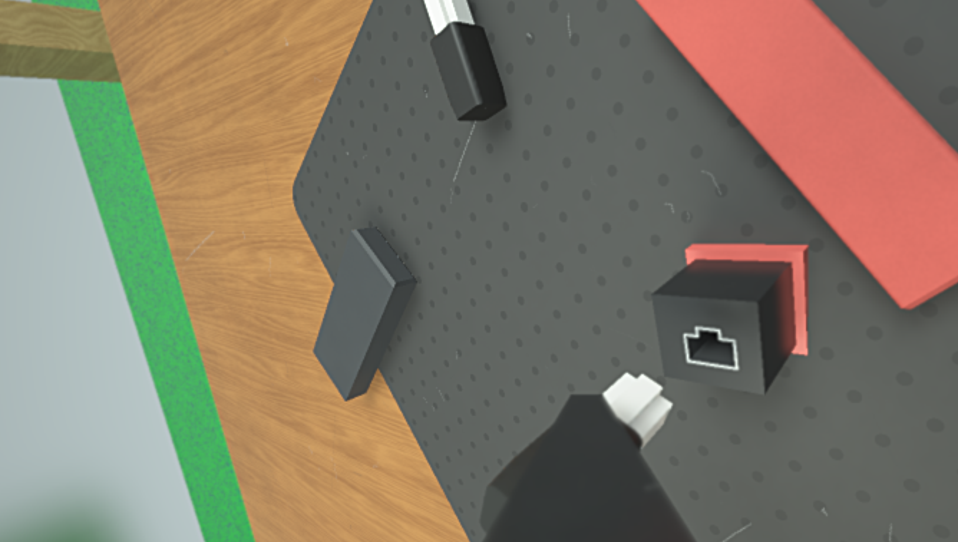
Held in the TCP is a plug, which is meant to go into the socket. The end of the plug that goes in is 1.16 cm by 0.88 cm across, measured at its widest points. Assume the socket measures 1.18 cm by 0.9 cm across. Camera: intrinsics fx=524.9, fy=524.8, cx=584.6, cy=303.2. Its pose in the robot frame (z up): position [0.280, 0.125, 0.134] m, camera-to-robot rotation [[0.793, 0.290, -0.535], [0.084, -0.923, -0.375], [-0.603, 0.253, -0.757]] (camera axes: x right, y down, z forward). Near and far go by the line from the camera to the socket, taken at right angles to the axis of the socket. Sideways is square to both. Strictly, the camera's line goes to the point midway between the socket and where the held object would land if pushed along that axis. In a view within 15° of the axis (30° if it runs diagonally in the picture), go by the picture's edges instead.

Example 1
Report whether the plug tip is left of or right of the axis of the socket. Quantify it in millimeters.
Left, 3.7 mm

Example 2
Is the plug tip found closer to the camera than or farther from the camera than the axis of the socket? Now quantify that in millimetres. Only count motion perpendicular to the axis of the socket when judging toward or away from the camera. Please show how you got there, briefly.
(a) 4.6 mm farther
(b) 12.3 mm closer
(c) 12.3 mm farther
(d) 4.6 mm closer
Tip at [645, 398], socket at [710, 351]
Gap along the axis ≈ 20.8 mm
Pushed straight in, it lands at [688, 352]
Its miss has a component of 15.1 px farther from the camera
Scale that way ≈ 3.27 px/mm
Offset = 15.1 / 3.27 = 4.6 mm
Final answer: a

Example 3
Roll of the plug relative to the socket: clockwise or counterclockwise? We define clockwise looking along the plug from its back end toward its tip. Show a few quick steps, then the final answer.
Across its tip, its midline runs from [623, 382] to [668, 414]
Matched to the socket, that would run from [622, 393] to [669, 403]
So it's rolled about 28° clockwise
Final answer: Clockwise

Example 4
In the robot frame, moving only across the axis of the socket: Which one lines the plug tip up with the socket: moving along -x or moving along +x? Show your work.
Move right ≈ 3.7 mm, along [0.88, -0.46, -0.11]
Move farther from the camera ≈ -4.6 mm, along [-0.47, -0.87, -0.12]
x: 3.7 × 0.88 + -4.6 × -0.47 = 5.4 mm
Final answer: +x

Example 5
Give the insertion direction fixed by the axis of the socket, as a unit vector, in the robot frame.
[-0.04, 0.16, -0.99]

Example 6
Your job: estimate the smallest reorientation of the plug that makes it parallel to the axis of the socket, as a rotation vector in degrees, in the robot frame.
[2, 0, 0]

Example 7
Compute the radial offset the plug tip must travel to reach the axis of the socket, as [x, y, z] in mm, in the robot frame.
[5.4, 2.3, 0.2]

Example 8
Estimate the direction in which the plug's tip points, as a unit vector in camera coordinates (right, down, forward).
[0.58, -0.38, 0.72]

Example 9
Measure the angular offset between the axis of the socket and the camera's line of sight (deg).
39 degrees

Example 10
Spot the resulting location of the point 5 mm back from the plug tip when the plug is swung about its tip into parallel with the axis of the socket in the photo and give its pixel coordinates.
[633, 411]

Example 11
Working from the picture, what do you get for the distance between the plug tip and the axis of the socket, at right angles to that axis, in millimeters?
5.9 mm
